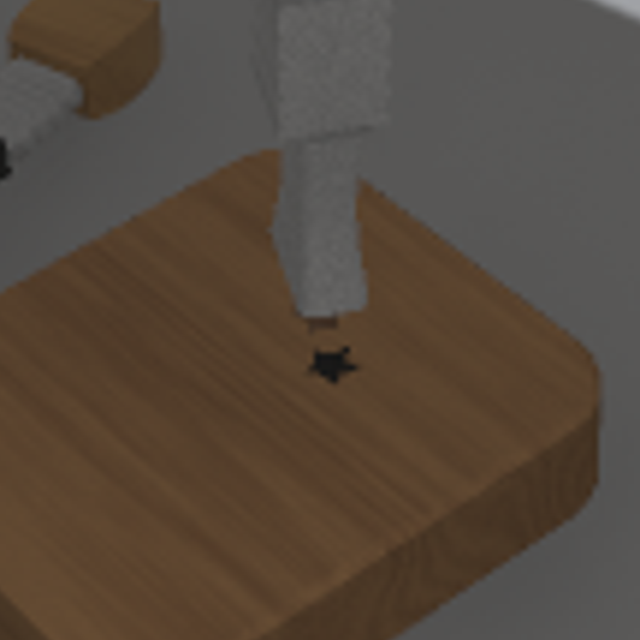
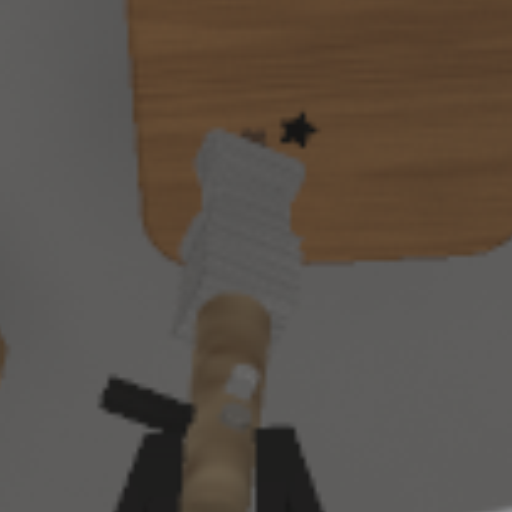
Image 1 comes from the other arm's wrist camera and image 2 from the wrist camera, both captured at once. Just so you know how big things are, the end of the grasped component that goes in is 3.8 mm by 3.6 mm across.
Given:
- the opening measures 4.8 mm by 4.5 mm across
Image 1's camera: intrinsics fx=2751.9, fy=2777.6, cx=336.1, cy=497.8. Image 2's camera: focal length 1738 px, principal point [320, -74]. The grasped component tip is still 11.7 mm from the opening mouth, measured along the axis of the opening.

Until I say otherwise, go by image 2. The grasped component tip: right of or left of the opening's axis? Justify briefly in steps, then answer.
Tip at [253, 141], opening at [297, 130]
Gap along the axis ≈ 11.7 mm
Pushed straight in, it lands at [251, 93]
Its miss has a component of 43.7 px left
Scale that way ≈ 9.03 px/mm
Offset = 43.7 / 9.03 = 4.8 mm
Answer: left
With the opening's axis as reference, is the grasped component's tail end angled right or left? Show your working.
Tip at [253, 141]
50 mm back along its center line: [221, 439]
If it were straight, that would be at [261, 436]
The difference has a component of 39.6 px left
At about 13.03 px/mm, that's 39.6 / 13.03 = 3.0 mm
Its tail end leans asin(3.0 / 50) = 3° that way, so its tip points right
Answer: left
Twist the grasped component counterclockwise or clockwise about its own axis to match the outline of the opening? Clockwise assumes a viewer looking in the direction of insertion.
counterclockwise
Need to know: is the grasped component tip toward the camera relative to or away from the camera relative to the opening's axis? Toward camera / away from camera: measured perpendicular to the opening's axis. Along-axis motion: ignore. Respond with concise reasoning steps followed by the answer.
Image 2: tip at [253, 141], opening at [297, 130]
Image 1: tip at [319, 317], opening at [332, 365]
Let g be the gap along the axis, d the offset away from image 2's camera, and s the offset to the right in image 2
s ≈ -4.8 mm
In image 2 it looks 0.7 mm out along the axis: 0.45 g + 0.89 d + 0.02 s = 0.7
In image 1 it looks 3.7 mm out along the axis: 0.72 g + 0.43 d + 0.54 s = 3.7
Solving: g = 11.8 mm, d = -5.0 mm
Answer: toward
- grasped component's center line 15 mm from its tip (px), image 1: [319, 172]
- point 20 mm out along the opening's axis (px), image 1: [322, 176]
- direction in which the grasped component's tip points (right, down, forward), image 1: [0.00, 0.65, 0.76]
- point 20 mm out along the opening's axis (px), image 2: [304, 219]
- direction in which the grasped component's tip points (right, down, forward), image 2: [0.01, -0.34, 0.94]
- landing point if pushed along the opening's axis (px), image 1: [325, 425]
